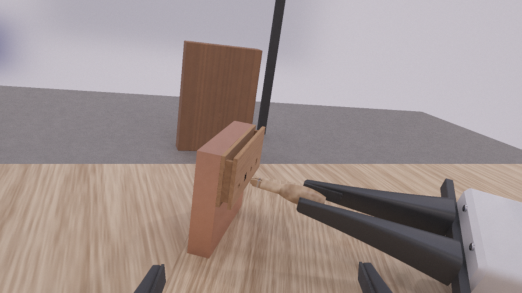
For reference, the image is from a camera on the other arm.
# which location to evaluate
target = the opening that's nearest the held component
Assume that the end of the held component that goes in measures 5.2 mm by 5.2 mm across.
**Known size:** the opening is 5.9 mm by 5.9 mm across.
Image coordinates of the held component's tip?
(250, 180)
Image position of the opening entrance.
(245, 176)
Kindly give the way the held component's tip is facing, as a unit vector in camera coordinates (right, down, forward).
[-0.95, -0.27, 0.14]
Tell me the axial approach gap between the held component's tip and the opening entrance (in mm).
5.1
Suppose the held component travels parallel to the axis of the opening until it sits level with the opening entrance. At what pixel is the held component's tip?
(243, 178)
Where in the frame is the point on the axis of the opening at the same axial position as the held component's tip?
(252, 178)
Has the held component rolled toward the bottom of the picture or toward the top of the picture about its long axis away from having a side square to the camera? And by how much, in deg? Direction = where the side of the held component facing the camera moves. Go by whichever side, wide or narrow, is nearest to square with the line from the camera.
Unclear from this view: somewhere between 16 degrees down and 79 degrees down. A closer look or another angle would help.
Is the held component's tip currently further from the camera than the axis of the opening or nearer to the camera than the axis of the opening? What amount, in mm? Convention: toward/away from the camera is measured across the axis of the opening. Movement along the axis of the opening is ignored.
Hard to tell from this view: somewhere between 7.0 mm nearer and 10.0 mm further. A closer look or another angle would help.
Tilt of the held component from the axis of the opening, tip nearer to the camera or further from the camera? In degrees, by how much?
2 degrees nearer
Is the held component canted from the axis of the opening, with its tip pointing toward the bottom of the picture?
no
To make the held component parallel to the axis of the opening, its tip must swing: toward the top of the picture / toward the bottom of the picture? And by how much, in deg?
4 degrees down
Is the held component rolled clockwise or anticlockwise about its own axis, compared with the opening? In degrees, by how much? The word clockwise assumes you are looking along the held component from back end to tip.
Hard to tell from this view: somewhere between 8 degrees clockwise and 56 degrees anticlockwise. I'd look again from closer, or from another side.
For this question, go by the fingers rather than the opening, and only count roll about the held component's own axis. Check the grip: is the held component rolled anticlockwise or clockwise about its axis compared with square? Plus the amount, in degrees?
Can't tell exactly from this view: probably between 29 degrees clockwise and 34 degrees anticlockwise. A closer look or another angle would help.
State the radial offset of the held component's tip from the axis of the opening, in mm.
4.5
